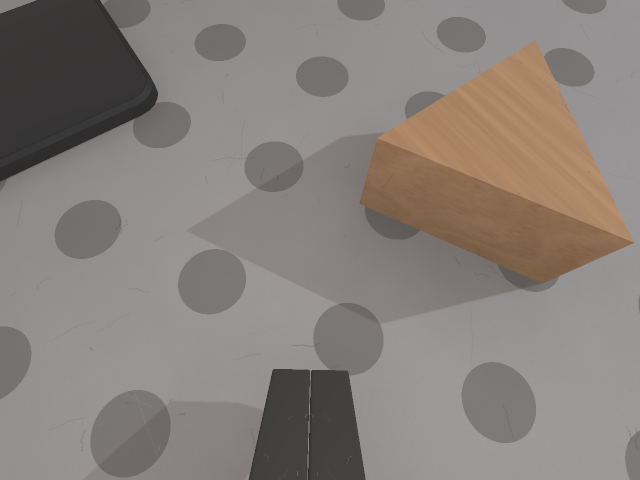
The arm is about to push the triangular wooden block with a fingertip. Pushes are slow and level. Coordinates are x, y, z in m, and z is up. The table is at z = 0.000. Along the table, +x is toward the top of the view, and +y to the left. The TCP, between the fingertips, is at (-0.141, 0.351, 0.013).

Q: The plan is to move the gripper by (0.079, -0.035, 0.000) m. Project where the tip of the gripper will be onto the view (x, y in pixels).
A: (418, 126)

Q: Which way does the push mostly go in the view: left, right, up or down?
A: up

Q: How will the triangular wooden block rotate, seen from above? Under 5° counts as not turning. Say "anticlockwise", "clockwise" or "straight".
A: clockwise

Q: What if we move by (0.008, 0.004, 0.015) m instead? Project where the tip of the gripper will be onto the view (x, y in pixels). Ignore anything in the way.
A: (293, 348)

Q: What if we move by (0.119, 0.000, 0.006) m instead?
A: (313, 19)
